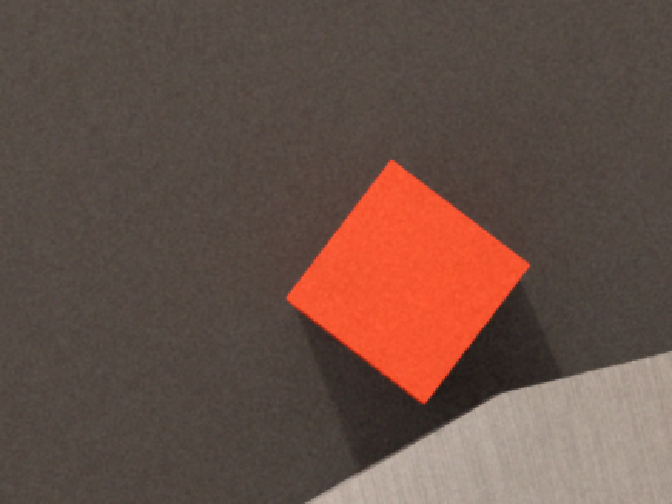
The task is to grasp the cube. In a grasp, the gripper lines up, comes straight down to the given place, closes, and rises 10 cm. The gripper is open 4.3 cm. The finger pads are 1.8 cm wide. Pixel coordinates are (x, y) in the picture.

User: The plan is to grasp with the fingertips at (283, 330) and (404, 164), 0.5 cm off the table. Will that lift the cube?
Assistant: Yes.
